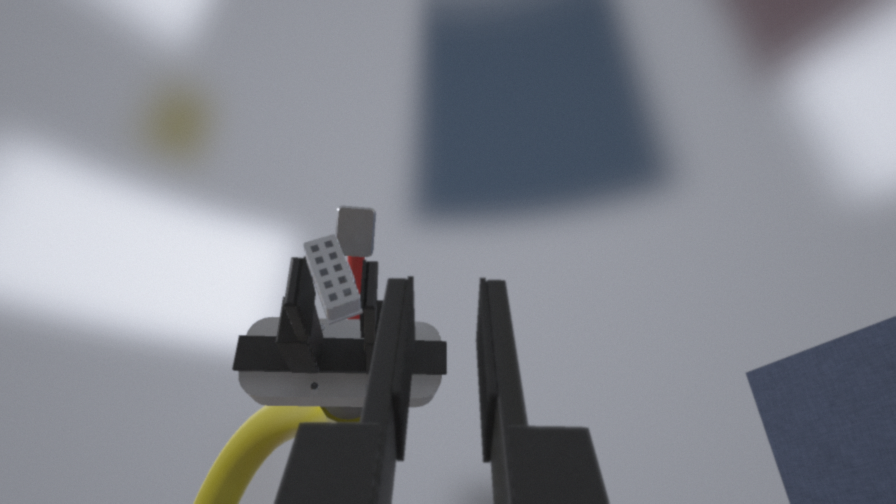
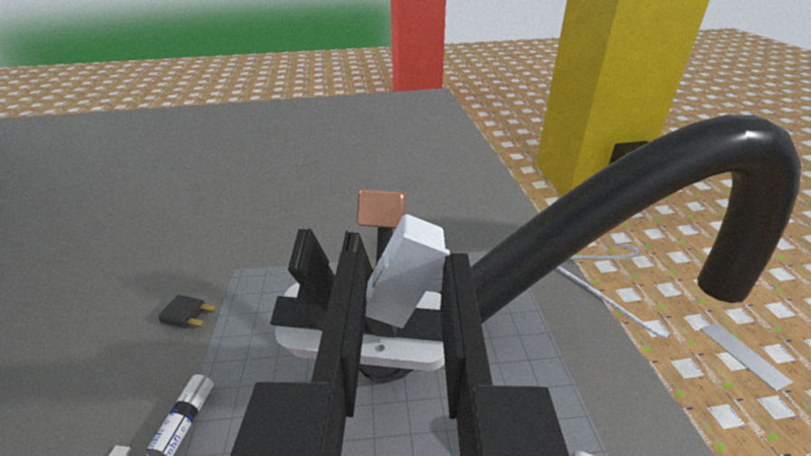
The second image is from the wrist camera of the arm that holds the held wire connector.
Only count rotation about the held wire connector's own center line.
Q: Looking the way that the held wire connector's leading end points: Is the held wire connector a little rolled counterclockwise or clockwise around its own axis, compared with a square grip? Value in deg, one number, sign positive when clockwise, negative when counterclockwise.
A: 24
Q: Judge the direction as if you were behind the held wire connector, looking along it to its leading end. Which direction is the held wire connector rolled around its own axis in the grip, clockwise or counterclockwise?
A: Clockwise
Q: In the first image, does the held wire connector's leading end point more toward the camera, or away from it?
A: Toward
